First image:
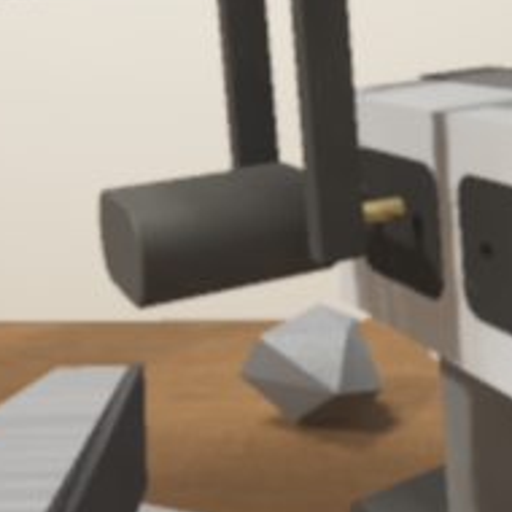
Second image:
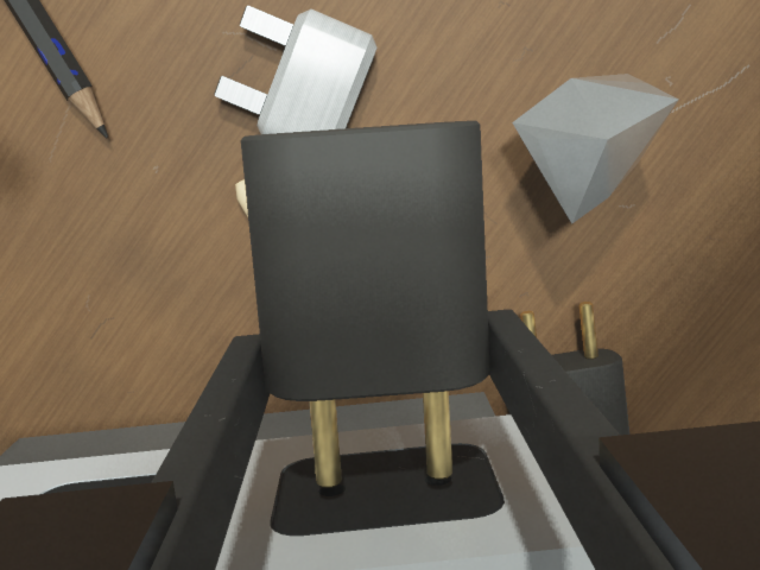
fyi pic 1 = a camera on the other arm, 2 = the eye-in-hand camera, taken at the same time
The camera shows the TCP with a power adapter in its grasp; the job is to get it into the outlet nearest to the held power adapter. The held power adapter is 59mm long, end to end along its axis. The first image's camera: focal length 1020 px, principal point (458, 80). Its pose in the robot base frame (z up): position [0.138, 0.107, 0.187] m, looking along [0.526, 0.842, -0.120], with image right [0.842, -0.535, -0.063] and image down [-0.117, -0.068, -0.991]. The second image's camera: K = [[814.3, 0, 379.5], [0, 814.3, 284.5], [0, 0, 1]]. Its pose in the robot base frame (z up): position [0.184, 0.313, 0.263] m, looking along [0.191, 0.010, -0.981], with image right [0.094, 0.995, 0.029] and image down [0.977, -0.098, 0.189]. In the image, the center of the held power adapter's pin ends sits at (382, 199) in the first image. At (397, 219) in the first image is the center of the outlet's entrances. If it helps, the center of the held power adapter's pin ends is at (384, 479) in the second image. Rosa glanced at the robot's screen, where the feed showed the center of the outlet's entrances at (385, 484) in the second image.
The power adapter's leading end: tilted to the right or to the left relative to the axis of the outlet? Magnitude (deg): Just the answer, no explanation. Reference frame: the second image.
1.6° left

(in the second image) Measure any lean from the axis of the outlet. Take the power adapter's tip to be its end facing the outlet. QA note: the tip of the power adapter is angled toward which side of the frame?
Left

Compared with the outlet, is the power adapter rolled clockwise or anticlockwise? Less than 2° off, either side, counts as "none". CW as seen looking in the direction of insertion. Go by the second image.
none

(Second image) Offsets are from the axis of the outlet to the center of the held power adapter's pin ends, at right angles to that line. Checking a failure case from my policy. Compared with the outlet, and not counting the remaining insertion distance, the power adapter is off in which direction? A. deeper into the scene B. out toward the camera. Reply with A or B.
B

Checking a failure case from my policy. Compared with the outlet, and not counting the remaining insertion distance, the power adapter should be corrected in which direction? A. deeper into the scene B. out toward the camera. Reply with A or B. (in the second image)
A
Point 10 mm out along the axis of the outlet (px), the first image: (358, 228)
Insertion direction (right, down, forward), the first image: [0.84, -0.12, 0.53]
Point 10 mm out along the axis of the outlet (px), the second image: (379, 431)
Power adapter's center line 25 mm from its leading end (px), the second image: (375, 338)
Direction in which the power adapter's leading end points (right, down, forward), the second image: [0.07, 0.98, 0.20]
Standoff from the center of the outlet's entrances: 3 mm
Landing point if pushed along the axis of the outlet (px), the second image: (386, 498)
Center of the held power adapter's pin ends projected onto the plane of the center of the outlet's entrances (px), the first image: (395, 197)

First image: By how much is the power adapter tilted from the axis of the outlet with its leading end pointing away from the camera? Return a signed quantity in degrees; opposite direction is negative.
-1.3

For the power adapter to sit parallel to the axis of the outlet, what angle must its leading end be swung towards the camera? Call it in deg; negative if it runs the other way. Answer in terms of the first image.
-1.3

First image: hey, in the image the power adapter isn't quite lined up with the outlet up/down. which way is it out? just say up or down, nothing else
up

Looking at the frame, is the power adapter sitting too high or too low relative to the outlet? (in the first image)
Too high
